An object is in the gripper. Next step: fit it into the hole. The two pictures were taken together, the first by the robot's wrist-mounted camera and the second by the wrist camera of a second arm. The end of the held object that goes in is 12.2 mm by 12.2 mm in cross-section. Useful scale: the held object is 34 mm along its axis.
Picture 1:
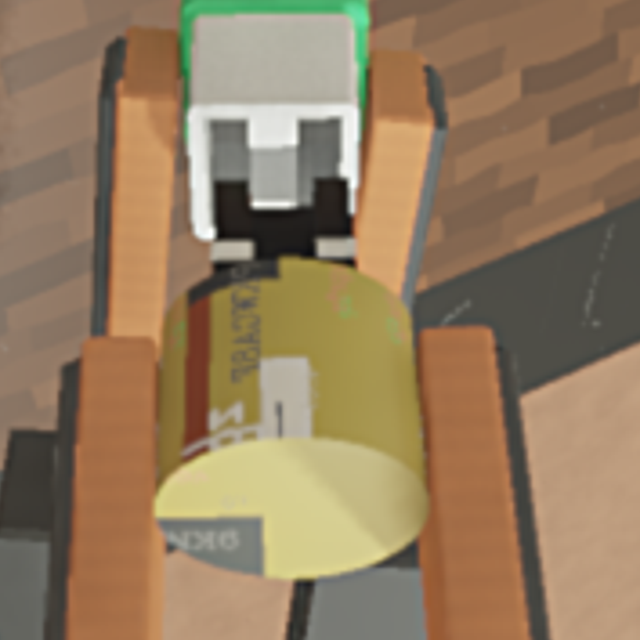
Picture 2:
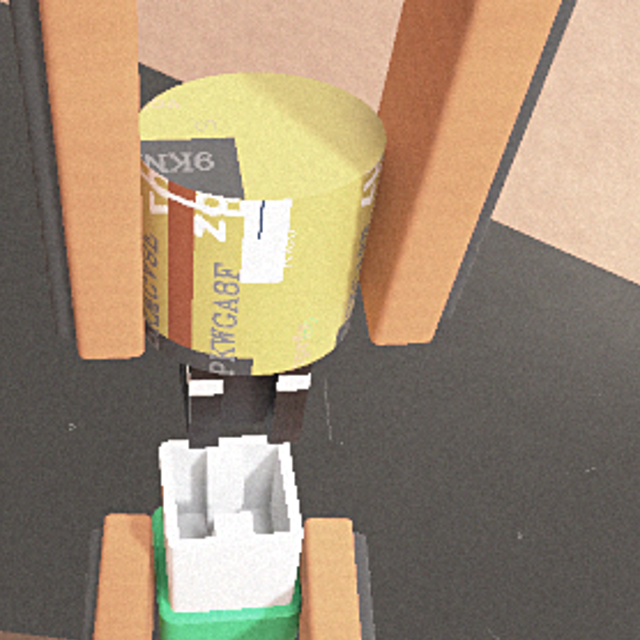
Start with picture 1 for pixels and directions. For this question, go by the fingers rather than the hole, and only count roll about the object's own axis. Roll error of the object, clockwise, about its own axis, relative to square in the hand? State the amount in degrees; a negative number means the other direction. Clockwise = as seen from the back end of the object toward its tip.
0.0

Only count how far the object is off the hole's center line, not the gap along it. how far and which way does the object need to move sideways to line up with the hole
1 mm left

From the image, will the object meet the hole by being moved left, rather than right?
Yes

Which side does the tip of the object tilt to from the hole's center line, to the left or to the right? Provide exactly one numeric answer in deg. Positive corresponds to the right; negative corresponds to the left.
-1.0

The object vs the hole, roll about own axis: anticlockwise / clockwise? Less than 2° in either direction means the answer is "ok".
ok

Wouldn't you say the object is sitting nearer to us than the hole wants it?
Yes

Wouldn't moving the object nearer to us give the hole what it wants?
No
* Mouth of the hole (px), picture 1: (273, 174)
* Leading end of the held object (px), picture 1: (282, 228)
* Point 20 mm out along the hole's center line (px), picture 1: (273, 313)
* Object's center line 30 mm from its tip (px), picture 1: (290, 470)
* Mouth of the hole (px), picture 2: (229, 490)
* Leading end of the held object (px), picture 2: (237, 405)
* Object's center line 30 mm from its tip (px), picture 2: (256, 177)
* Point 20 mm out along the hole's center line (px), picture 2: (235, 376)
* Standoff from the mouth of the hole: 12 mm
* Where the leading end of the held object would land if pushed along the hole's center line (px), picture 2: (233, 469)
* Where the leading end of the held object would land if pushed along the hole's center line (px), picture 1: (282, 149)
